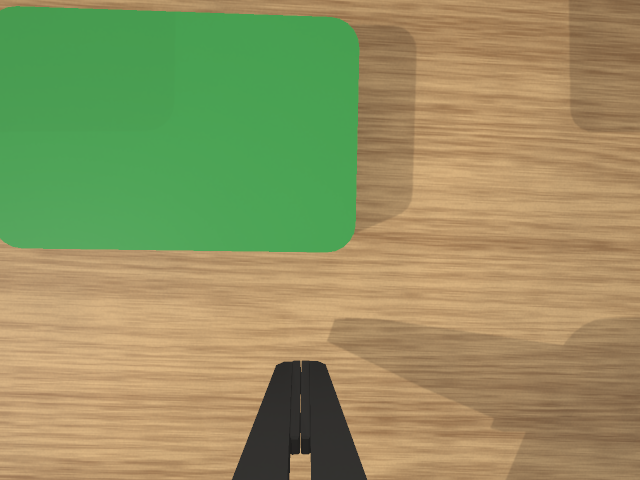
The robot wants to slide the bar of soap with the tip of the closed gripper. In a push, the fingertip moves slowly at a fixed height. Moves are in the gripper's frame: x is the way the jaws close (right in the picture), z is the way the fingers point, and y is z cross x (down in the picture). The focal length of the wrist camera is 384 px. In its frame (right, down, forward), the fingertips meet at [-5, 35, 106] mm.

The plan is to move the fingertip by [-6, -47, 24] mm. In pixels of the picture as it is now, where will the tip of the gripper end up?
[277, 174]

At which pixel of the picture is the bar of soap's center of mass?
[192, 143]

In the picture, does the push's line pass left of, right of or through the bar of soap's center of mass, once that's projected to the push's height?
Right of it

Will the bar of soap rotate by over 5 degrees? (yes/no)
yes

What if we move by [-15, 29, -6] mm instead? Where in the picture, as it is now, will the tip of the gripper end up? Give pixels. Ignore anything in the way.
[250, 452]
